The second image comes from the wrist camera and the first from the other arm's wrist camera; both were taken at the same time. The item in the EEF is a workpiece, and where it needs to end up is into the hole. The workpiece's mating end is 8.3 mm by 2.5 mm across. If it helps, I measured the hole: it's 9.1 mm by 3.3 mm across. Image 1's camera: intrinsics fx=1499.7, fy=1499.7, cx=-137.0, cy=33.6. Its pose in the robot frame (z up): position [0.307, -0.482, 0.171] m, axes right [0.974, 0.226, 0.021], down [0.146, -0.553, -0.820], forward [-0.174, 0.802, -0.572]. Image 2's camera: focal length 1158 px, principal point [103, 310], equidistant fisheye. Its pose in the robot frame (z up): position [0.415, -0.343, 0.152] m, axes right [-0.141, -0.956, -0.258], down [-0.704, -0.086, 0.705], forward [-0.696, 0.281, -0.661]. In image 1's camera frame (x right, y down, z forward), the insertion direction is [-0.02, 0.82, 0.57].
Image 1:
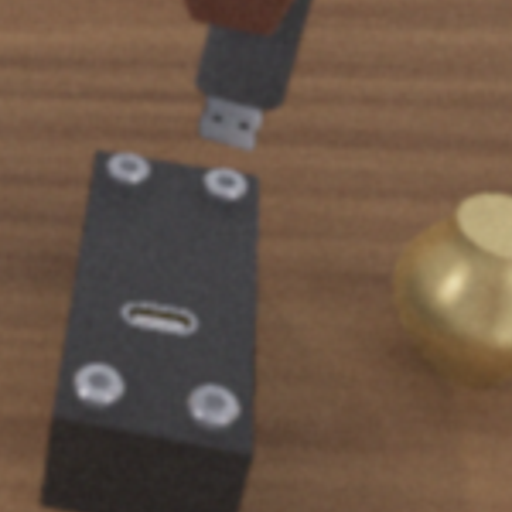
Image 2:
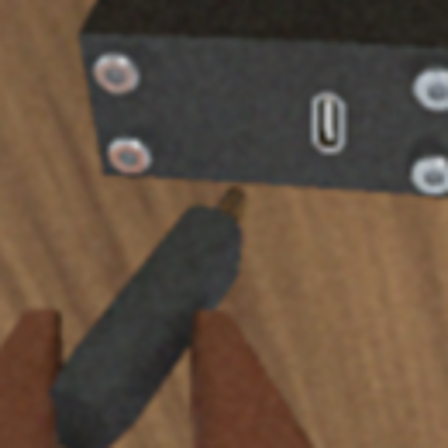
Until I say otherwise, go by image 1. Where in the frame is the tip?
[225, 141]

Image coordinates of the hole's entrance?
[159, 317]

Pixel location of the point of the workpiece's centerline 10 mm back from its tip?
[243, 73]

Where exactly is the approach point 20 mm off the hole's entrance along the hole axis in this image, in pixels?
[179, 210]

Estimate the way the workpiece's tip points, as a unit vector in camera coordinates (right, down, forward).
[-0.15, 0.92, 0.37]

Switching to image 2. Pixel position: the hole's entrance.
[328, 123]

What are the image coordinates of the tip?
[236, 211]

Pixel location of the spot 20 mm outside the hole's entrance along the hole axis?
[310, 213]

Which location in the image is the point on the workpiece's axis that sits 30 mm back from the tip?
[120, 366]

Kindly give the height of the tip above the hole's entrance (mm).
26 mm

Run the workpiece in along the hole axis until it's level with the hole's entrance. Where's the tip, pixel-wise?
[268, 92]

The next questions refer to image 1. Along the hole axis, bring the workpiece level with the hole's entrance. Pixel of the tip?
[197, 282]

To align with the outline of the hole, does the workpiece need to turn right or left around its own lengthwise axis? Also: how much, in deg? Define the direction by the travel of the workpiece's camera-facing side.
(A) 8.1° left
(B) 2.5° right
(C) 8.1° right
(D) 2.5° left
C

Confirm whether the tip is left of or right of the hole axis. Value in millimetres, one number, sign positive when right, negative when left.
4

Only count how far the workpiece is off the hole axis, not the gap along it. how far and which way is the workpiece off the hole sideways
4 mm right

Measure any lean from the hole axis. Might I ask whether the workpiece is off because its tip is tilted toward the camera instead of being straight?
Yes

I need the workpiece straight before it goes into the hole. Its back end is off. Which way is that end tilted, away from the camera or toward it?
Away from the camera.

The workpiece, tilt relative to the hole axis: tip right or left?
Left

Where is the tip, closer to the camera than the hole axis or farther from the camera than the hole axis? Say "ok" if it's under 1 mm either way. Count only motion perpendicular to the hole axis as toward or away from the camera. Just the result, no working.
Farther

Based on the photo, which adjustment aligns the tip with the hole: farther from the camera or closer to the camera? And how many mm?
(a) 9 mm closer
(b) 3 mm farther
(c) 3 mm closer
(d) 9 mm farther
a

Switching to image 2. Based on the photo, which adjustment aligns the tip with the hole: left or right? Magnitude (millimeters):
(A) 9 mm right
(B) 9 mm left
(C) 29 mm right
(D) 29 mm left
A

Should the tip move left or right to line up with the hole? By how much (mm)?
Right, 9 mm
